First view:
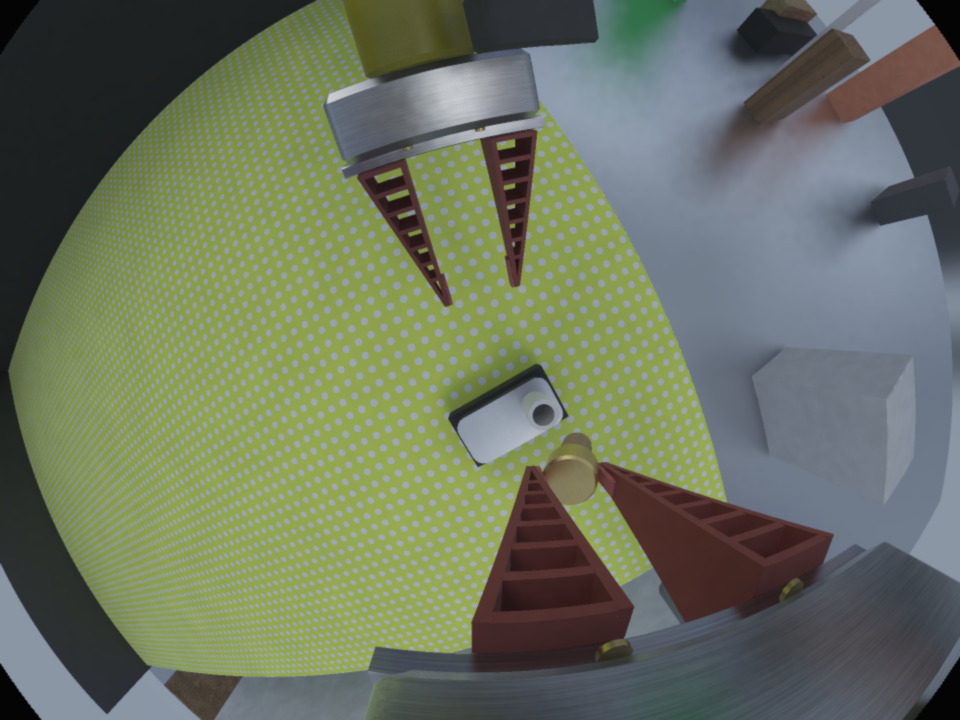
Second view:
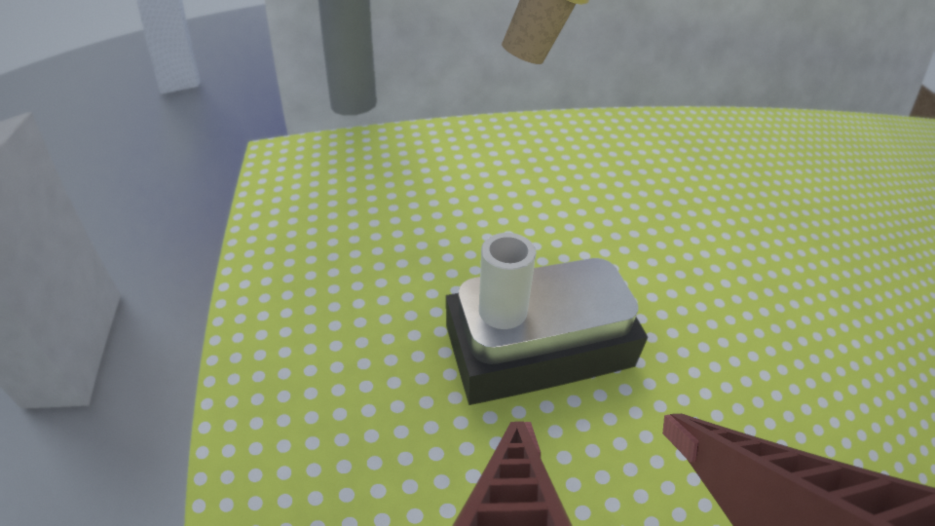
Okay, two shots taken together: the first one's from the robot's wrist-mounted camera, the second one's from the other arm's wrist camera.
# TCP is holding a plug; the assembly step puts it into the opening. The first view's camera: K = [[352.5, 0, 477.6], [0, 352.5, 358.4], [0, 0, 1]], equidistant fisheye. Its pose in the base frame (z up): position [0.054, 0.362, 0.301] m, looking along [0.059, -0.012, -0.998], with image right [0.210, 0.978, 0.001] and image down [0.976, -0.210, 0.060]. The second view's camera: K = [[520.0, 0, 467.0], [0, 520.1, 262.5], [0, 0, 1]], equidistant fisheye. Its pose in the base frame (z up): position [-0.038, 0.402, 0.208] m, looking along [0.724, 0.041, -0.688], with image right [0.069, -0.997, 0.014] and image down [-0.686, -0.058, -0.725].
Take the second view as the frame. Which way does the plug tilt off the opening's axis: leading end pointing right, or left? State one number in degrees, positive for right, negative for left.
-20.3

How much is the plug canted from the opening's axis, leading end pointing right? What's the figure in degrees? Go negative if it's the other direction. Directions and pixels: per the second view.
-20.3

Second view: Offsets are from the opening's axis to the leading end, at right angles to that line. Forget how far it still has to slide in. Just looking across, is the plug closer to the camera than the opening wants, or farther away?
closer

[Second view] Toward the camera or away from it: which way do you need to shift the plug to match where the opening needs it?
Away
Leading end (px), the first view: [576, 446]
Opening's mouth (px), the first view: [543, 415]
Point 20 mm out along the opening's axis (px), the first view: [549, 422]
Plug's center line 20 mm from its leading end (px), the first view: [572, 465]
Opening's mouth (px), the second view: [508, 249]
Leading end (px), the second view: [522, 52]
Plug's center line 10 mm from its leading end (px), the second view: [536, 23]
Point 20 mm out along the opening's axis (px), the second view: [512, 209]
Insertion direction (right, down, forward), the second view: [-0.01, 0.73, 0.69]
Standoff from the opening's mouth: 82 mm
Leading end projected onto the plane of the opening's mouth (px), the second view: [506, 255]
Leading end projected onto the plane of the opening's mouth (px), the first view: [543, 409]

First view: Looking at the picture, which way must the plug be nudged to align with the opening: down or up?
Down

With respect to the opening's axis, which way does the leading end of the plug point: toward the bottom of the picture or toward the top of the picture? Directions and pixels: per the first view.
Up

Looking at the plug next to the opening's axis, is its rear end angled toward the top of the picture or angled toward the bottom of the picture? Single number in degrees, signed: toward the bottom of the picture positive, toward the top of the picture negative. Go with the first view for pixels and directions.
5.3

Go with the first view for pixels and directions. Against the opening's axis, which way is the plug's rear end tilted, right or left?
Left

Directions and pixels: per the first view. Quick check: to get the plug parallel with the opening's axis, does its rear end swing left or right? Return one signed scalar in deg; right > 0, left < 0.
19.6
